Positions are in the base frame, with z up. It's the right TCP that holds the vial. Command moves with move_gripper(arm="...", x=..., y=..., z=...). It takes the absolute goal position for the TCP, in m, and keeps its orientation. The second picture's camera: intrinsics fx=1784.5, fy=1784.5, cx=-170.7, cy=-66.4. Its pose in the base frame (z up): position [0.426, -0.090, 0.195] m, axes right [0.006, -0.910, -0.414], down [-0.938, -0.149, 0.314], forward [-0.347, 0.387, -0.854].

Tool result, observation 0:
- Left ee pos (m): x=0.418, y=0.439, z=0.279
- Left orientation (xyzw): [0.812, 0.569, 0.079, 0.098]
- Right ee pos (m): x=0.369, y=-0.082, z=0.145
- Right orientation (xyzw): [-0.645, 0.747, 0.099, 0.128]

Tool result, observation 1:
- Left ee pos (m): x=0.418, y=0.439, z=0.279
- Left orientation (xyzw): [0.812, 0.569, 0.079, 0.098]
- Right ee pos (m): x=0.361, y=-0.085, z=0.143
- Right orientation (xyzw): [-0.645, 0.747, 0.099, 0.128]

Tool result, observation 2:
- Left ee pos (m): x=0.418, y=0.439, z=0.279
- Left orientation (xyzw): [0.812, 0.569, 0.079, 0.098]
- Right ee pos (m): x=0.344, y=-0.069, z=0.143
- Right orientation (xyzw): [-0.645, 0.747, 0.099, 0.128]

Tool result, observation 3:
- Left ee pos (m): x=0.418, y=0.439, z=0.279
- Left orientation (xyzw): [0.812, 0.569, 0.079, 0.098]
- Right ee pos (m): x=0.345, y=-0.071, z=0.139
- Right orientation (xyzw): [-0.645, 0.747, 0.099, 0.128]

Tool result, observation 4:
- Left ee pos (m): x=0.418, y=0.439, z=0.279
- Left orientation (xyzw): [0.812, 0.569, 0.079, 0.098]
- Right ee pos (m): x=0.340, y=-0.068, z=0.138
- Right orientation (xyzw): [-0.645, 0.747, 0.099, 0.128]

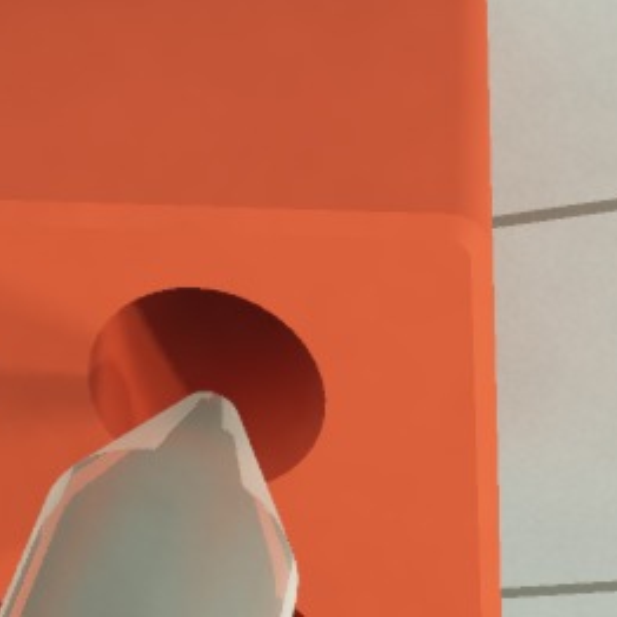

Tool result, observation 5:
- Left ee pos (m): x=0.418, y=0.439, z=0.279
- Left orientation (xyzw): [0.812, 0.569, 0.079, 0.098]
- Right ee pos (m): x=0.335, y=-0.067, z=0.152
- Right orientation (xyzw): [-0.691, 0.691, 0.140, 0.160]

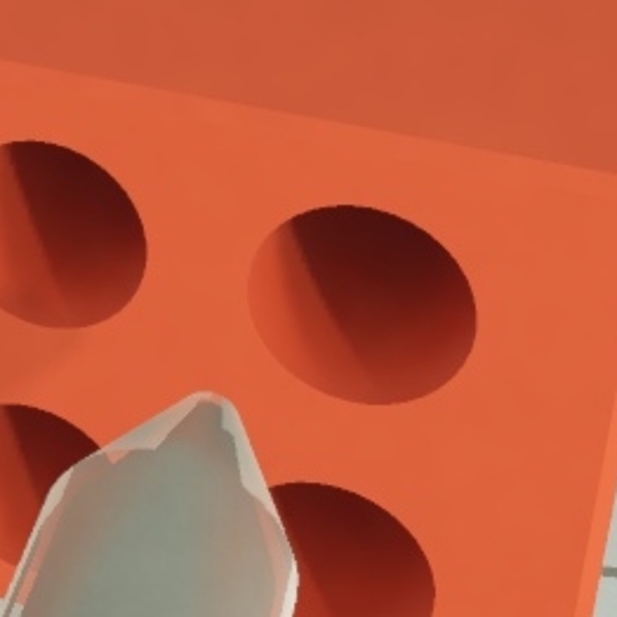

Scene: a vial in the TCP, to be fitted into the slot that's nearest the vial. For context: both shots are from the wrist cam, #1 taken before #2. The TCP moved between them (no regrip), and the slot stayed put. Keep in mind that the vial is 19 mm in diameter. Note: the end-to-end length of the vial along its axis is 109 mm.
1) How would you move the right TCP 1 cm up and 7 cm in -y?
move_gripper(arm="right", x=0.335, y=-0.137, z=0.162)
